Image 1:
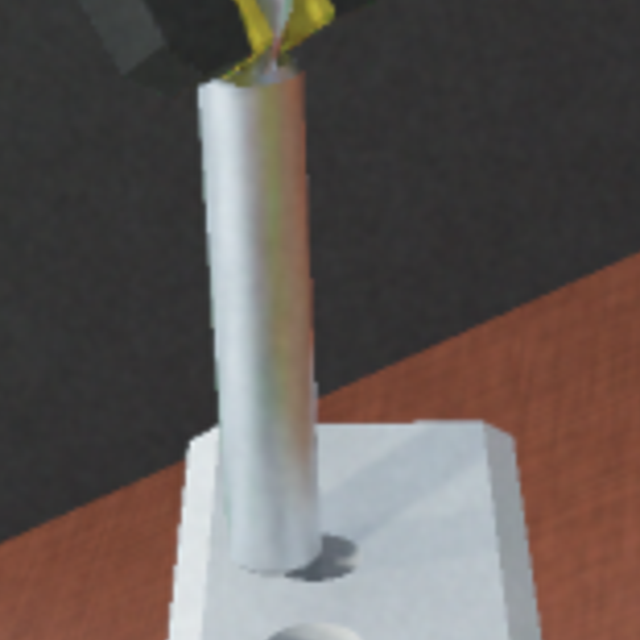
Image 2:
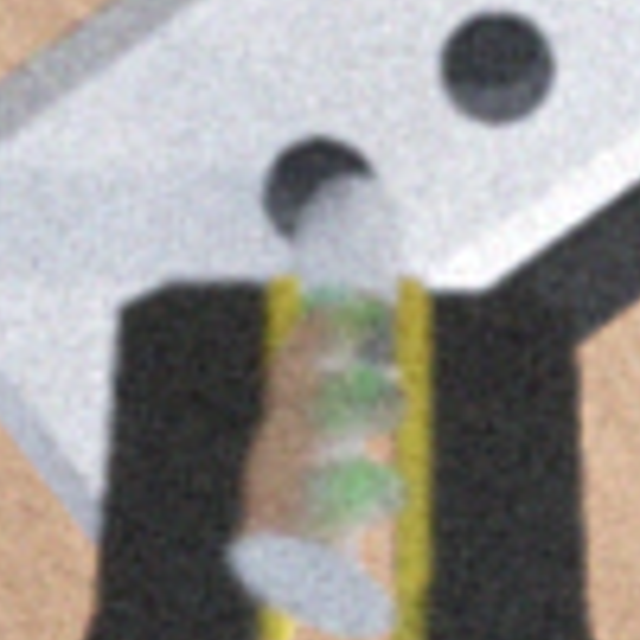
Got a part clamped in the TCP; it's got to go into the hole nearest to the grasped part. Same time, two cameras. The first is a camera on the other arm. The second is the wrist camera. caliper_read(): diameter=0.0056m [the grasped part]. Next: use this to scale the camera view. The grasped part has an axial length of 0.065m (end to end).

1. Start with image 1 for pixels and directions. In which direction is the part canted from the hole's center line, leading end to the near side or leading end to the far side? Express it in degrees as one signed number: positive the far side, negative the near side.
-1
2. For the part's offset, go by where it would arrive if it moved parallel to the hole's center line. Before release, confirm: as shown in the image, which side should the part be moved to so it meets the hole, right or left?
Right
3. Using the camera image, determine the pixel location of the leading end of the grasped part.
(275,557)
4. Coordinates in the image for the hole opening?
(315,557)
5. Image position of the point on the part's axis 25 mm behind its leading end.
(253,143)
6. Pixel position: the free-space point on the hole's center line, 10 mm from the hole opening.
(310,404)
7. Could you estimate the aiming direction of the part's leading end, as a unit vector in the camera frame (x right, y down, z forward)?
[0.02, 0.82, 0.58]
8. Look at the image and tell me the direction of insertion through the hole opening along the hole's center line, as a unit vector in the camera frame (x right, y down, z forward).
[0.01, 0.80, 0.59]
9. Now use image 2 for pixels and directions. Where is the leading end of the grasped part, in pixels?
(355,229)
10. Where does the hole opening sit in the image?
(320,193)
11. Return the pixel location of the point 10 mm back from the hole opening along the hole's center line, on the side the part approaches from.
(317,223)
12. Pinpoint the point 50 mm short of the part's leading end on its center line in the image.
(328,470)
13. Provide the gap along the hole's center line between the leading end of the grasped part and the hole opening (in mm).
0.2 mm
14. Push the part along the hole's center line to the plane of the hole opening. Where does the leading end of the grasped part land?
(355,228)
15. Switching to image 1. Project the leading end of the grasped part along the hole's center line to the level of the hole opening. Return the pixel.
(275,561)
